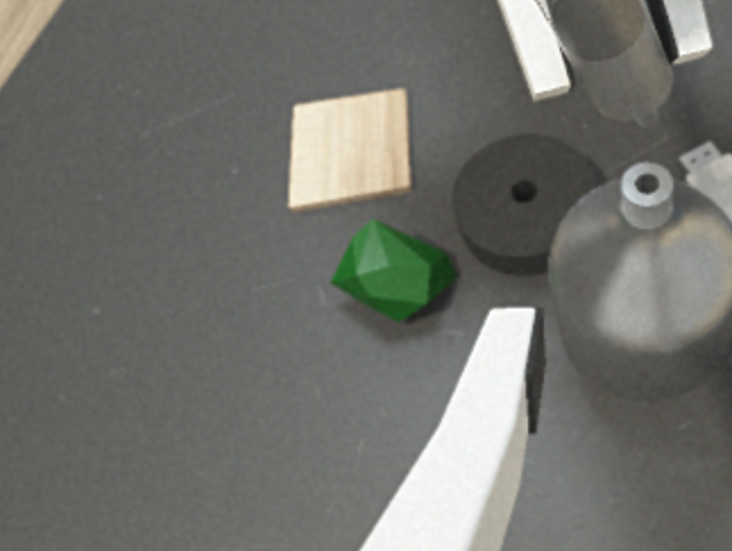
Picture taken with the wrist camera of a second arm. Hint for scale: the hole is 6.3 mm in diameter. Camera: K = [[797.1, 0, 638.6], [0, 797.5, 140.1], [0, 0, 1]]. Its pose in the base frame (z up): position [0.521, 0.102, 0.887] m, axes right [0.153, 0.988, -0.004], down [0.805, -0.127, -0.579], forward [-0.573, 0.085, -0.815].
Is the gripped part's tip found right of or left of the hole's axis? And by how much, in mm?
0 mm
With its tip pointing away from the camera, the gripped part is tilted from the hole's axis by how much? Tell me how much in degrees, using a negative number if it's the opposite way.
4.8
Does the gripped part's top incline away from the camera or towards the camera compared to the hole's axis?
Towards
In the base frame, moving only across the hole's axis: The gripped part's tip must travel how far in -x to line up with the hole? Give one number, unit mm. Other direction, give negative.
0
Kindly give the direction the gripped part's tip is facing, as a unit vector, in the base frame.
[-0.04, 0.26, -0.96]
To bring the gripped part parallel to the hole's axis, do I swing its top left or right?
Right
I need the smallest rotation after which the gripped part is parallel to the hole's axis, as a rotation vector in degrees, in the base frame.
[-15, -2, 0]
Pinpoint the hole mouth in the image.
(647, 183)
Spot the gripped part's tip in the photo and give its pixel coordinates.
(647, 118)
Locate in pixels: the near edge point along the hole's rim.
(647, 194)
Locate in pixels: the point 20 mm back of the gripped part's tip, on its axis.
(623, 67)
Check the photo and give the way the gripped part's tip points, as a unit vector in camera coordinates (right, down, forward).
[0.26, 0.49, 0.83]
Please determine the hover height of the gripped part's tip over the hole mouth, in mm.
28
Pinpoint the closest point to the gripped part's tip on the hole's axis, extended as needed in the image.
(647, 118)
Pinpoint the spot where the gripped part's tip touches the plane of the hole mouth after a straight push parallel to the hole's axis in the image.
(647, 184)
